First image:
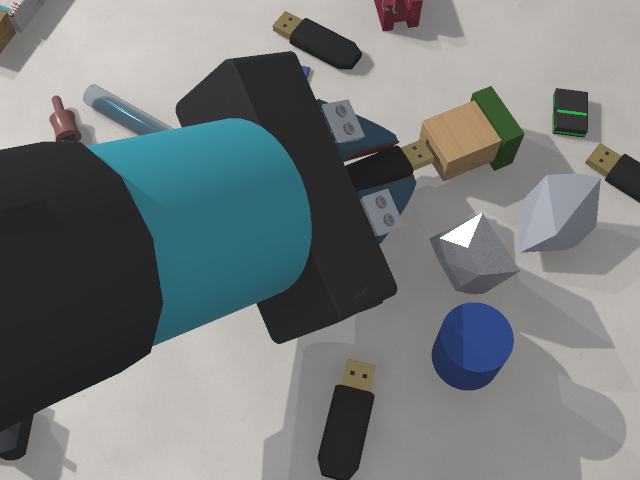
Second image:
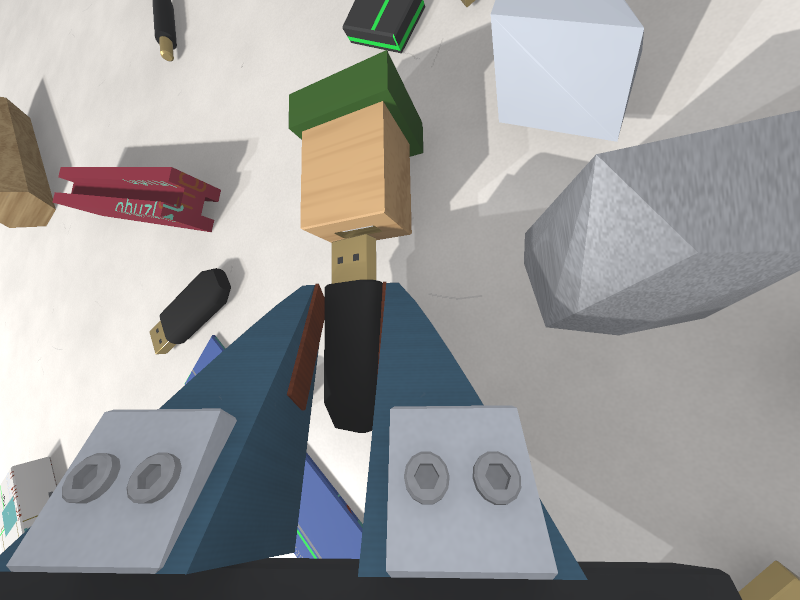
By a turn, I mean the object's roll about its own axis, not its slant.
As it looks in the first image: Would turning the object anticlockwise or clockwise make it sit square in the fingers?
Clockwise

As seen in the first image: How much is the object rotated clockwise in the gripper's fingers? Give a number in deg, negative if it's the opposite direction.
-28

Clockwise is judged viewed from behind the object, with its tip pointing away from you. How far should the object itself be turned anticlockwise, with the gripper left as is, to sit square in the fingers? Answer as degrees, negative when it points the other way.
-28

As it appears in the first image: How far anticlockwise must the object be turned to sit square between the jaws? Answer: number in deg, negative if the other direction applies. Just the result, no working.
-28
